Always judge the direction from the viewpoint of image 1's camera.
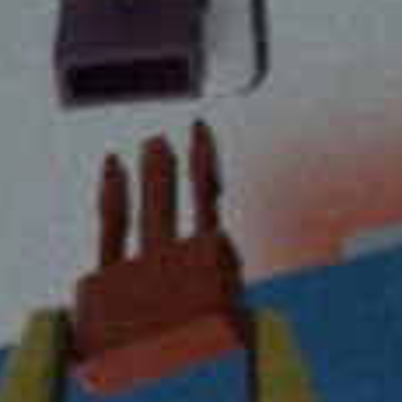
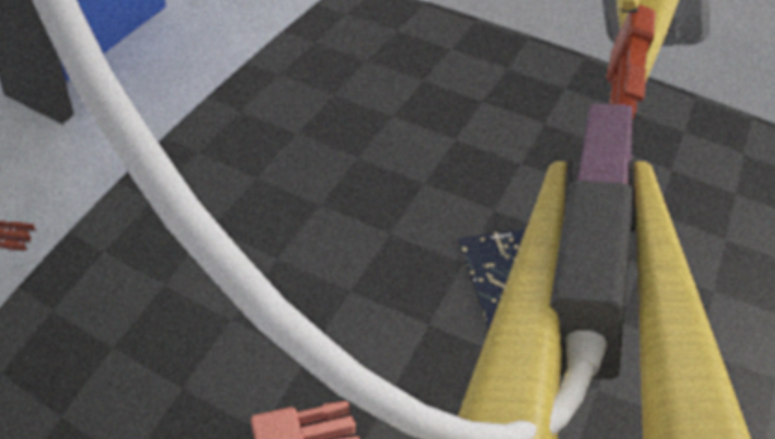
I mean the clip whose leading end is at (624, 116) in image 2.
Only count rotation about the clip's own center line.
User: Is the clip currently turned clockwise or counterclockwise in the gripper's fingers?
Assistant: Counterclockwise

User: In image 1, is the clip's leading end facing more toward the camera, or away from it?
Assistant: Away
